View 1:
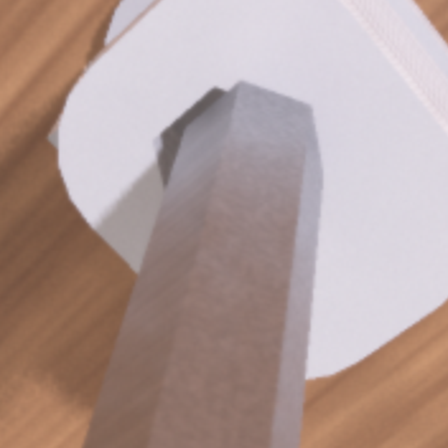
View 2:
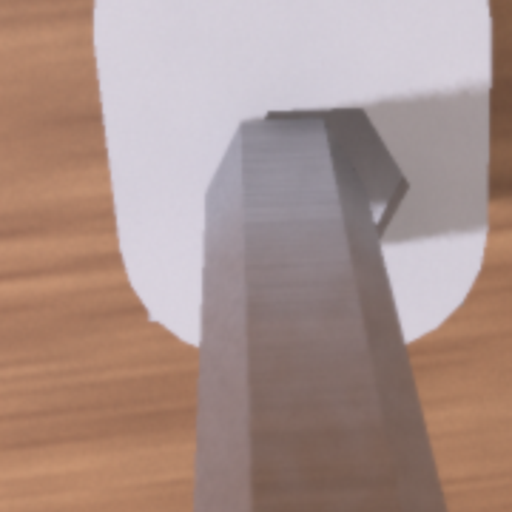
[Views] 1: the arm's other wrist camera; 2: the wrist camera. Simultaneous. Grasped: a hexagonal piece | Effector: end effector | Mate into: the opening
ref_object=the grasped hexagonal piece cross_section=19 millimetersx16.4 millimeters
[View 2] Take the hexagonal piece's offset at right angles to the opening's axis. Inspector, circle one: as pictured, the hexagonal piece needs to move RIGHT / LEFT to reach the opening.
Right

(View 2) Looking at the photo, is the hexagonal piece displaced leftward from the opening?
Yes

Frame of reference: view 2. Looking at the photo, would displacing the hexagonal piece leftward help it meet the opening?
No
